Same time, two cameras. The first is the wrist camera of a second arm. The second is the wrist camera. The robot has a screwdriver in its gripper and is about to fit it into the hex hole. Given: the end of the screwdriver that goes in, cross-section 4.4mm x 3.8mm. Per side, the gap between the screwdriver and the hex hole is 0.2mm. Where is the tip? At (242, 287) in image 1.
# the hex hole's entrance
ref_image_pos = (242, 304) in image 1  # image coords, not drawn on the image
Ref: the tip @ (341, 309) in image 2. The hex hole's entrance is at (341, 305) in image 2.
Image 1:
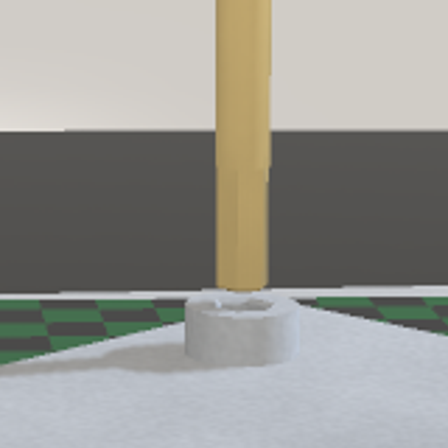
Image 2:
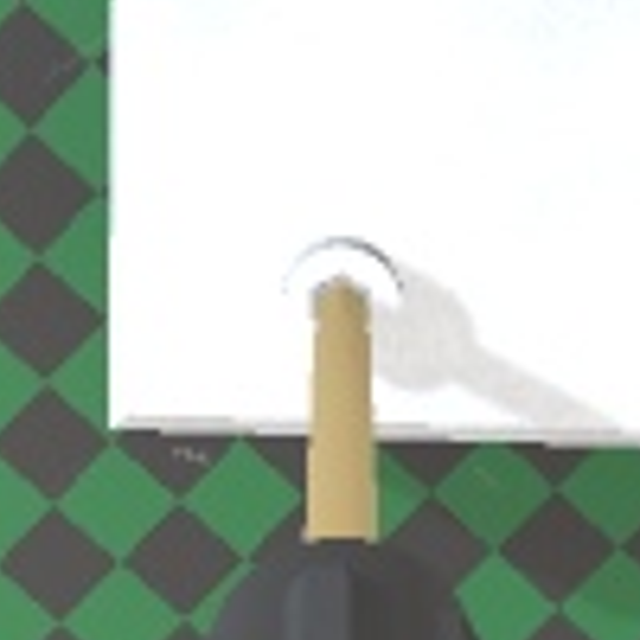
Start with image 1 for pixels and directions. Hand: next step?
It's lined up and straight, so push it straight in.
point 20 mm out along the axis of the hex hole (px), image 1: (244, 56)
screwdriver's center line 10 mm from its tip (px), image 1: (242, 165)
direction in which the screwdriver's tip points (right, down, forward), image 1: [-0.04, 0.93, 0.37]
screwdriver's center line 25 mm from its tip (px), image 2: (341, 389)
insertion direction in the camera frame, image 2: [-0.02, -0.26, 0.96]
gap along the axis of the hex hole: 1.4 mm
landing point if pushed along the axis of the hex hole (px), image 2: (341, 305)
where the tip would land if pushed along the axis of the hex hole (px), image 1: (241, 304)
